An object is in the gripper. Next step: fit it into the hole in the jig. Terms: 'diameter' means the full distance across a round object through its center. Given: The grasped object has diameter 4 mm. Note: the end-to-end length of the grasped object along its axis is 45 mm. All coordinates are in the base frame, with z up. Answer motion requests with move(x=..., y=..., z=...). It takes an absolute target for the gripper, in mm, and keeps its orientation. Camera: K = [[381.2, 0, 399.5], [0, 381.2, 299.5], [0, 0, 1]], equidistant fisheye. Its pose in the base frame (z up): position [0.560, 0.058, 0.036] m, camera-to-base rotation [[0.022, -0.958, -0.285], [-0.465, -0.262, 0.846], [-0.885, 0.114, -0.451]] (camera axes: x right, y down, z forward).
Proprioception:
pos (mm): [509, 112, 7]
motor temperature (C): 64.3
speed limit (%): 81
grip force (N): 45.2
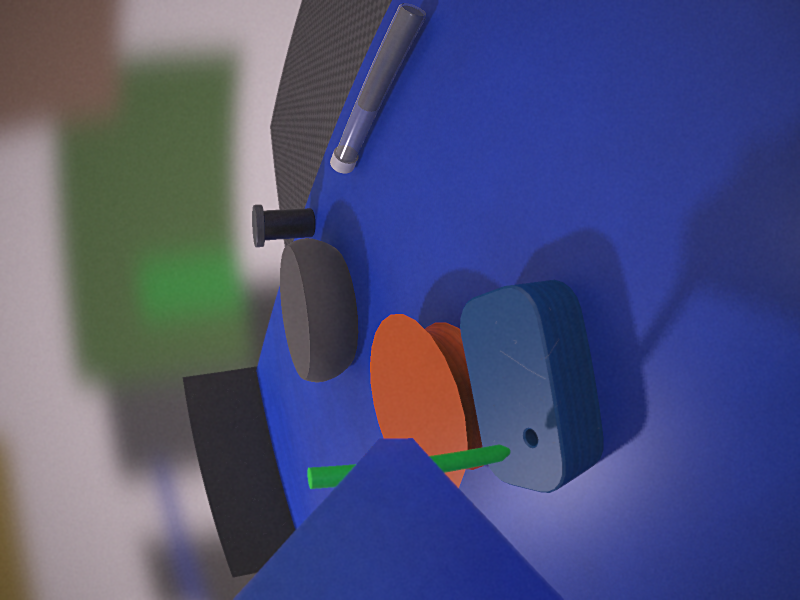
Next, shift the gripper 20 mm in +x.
move(x=529, y=112, z=7)
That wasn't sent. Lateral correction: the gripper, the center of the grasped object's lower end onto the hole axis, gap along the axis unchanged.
move(x=510, y=112, z=7)
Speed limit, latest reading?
81%
